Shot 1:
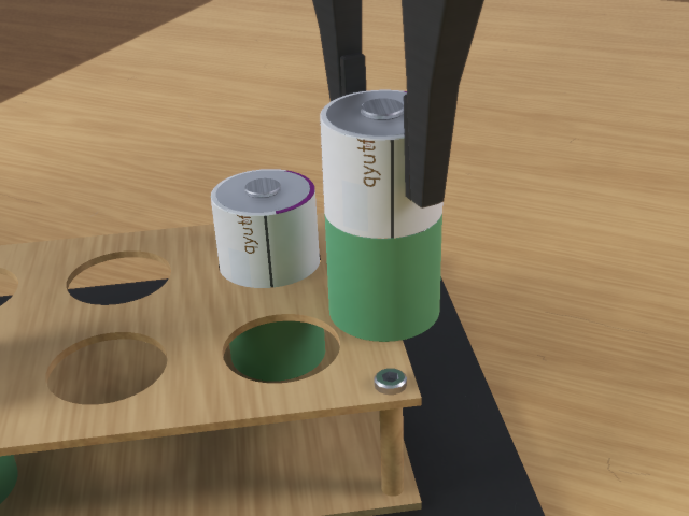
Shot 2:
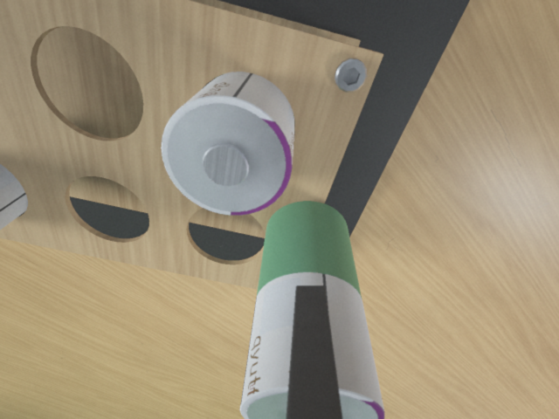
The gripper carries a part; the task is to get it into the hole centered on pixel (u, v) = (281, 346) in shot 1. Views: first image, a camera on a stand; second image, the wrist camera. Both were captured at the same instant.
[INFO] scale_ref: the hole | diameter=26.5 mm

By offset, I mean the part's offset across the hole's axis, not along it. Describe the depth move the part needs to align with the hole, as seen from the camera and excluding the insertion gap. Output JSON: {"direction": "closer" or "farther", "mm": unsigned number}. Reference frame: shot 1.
{"direction": "closer", "mm": 12}
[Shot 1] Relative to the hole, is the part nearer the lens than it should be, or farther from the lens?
Farther
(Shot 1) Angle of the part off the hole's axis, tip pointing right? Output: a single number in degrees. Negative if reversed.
-0.6
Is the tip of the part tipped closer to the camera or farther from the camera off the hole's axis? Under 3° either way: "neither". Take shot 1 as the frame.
neither
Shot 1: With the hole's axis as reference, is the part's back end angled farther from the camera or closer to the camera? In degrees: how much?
Closer, 1.3°
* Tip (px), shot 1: [384, 309]
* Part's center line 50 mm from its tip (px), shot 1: [382, 112]
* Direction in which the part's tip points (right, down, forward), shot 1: [0.03, 0.85, 0.53]
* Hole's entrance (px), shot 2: [226, 237]
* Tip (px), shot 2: [306, 233]
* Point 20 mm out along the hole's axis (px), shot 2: [210, 285]
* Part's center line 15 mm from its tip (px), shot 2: [307, 269]
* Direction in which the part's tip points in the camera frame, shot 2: [0.06, -0.60, 0.80]
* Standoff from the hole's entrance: 0 mm
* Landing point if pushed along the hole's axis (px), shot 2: [306, 232]
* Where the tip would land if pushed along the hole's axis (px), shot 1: [384, 311]
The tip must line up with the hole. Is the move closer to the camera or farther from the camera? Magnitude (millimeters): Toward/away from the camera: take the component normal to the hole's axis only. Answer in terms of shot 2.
Farther, 7 mm
